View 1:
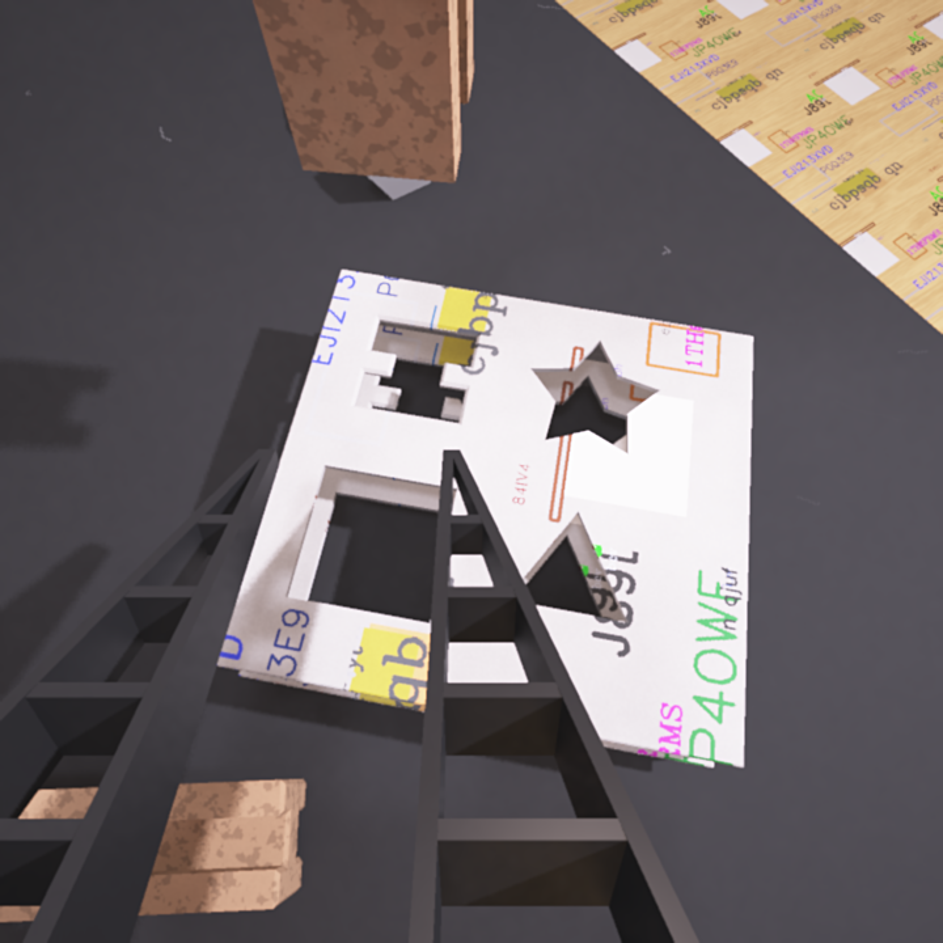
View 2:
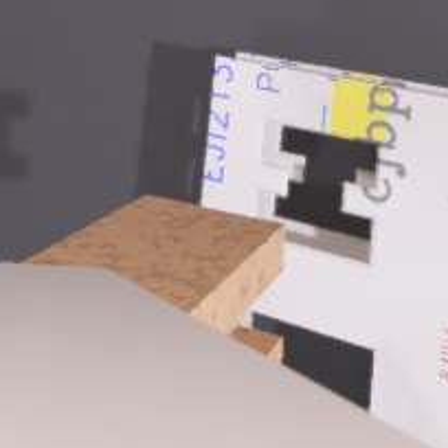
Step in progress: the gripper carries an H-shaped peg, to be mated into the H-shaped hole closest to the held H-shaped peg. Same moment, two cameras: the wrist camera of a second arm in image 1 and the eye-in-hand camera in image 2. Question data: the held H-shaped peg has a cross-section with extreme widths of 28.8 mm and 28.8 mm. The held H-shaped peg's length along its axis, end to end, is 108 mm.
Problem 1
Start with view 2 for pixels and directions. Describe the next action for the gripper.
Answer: Twist the H-shaped peg 3.6° clockwise, as seen from its tail end. Then slide it straight in.
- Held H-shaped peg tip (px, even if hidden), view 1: [391, 124]
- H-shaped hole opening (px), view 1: [417, 367]
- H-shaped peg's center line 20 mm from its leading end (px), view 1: [378, 25]
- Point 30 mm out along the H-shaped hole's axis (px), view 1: [412, 309]
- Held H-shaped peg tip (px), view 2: [212, 282]
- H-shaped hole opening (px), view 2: [313, 190]
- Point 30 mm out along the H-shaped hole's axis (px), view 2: [288, 213]
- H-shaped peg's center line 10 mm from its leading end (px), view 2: [193, 299]
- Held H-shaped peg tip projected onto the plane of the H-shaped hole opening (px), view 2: [311, 191]
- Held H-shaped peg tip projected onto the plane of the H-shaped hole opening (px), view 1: [415, 369]

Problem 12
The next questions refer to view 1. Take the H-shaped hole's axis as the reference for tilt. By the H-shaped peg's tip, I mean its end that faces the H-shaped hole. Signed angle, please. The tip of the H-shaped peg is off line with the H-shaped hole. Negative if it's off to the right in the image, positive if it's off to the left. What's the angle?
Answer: -1.8°
